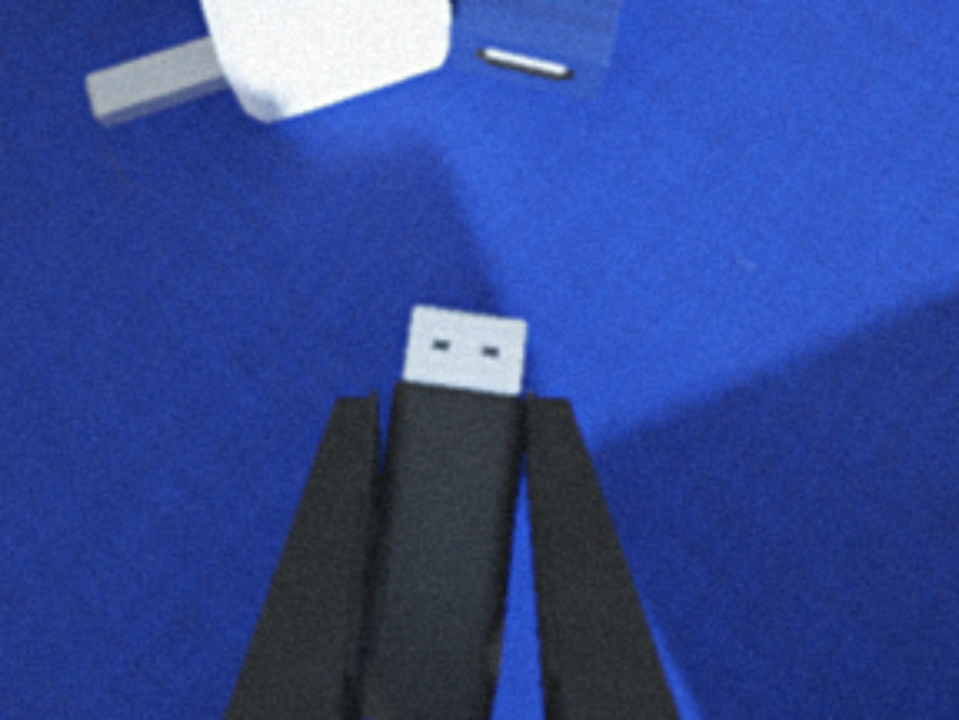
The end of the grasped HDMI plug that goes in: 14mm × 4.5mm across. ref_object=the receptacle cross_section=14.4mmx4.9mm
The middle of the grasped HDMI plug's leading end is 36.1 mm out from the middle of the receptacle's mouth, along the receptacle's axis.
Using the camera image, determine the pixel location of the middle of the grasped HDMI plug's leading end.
(470, 315)

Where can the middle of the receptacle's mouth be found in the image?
(524, 66)

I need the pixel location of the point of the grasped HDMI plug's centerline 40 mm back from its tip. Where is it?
(426, 673)

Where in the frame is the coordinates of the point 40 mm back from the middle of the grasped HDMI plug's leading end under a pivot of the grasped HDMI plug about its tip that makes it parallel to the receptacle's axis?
(381, 668)

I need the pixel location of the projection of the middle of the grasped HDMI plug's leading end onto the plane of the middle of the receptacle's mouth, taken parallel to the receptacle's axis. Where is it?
(533, 66)

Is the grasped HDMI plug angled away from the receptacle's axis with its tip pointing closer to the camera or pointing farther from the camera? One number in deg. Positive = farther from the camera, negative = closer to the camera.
-4

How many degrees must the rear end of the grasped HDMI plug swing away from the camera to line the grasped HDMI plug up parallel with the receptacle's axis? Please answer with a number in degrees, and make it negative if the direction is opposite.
-4

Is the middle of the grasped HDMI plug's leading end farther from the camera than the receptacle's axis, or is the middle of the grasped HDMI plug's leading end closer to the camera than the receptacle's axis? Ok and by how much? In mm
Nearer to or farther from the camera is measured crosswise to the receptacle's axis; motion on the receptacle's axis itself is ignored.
closer, 0.7 mm

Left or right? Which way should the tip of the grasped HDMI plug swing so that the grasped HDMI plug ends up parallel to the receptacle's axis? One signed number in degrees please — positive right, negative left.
+7

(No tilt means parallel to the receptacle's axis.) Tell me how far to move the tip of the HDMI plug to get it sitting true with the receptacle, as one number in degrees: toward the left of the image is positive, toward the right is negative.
-7°

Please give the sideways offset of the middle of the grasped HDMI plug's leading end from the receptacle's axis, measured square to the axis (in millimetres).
1.4 mm
